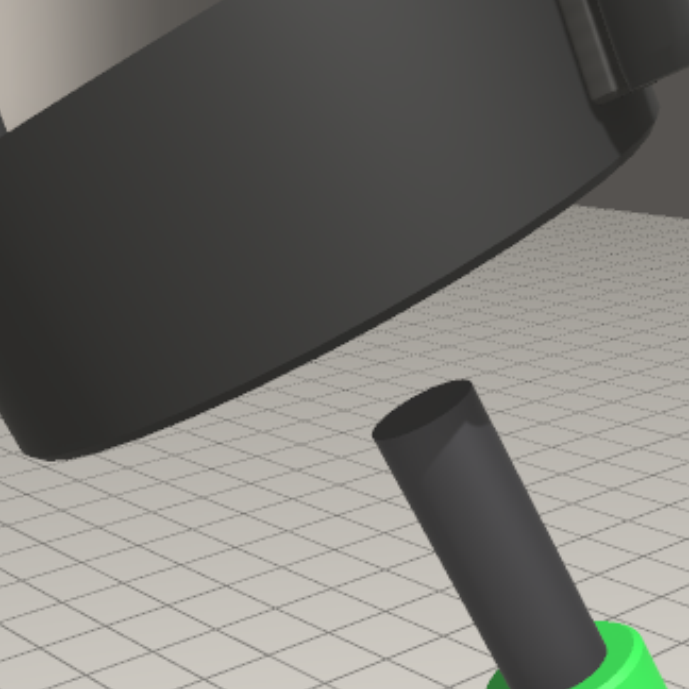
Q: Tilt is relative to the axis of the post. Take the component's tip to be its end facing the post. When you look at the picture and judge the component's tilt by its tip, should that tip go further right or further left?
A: The tip should go further right.

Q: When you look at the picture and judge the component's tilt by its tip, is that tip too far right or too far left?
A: The tip is too far left.

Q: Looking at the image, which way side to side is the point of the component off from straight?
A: Left

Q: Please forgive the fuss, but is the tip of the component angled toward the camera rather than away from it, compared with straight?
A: Yes

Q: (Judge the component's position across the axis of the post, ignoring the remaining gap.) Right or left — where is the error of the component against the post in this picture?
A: Left

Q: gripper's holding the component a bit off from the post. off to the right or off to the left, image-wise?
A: to the left
